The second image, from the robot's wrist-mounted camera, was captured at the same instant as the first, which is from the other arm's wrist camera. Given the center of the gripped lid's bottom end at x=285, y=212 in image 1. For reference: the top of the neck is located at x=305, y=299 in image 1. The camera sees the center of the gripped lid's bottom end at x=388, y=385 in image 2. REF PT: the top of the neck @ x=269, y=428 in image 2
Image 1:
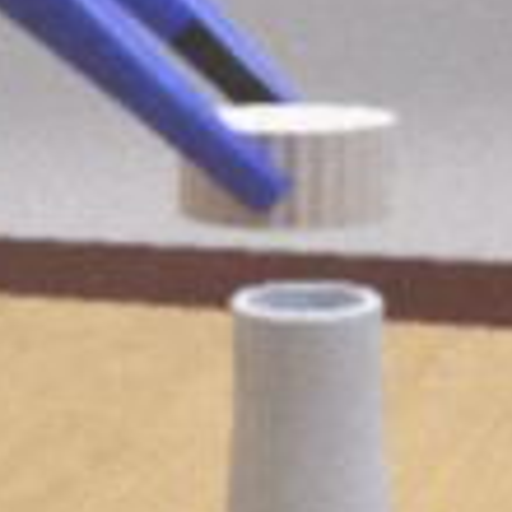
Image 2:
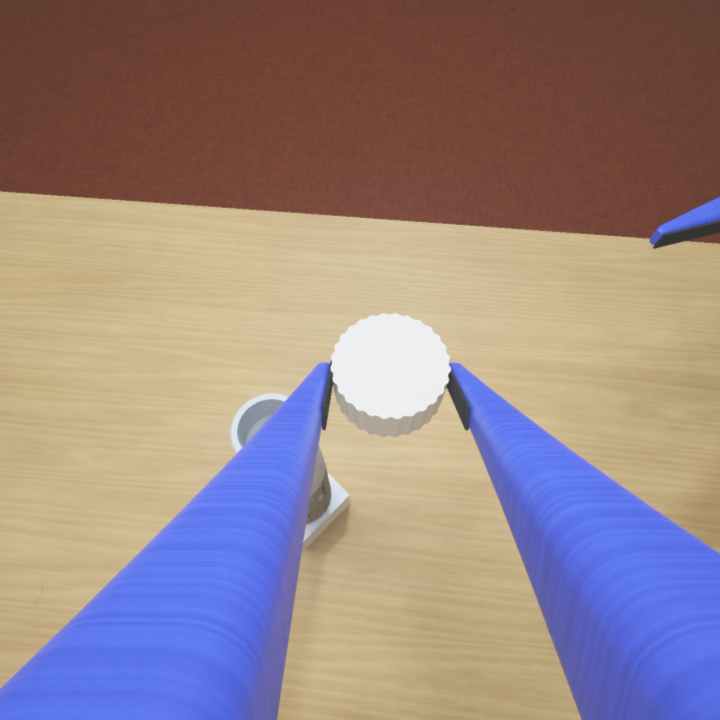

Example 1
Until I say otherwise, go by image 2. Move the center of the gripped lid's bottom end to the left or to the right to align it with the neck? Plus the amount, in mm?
36.5 mm left
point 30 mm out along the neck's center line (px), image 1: x=303, y=116
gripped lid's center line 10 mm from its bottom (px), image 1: x=286, y=141
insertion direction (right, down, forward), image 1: [0.04, 0.98, 0.20]
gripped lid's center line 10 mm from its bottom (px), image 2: x=389, y=368
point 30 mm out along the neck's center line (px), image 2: x=249, y=388
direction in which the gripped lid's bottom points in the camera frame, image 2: [0.02, 0.48, 0.88]
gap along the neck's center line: 20.7 mm
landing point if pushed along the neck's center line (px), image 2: x=385, y=412
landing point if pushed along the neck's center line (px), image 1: x=287, y=355

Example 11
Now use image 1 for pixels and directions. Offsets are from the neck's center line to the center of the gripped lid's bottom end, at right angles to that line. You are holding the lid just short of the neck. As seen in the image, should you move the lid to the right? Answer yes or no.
Yes

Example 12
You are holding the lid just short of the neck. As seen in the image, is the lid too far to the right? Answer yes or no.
No
